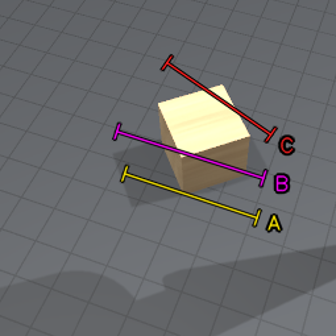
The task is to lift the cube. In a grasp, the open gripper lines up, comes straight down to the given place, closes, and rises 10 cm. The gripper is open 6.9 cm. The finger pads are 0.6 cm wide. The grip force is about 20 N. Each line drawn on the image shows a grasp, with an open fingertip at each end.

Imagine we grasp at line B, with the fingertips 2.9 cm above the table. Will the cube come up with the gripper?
No.
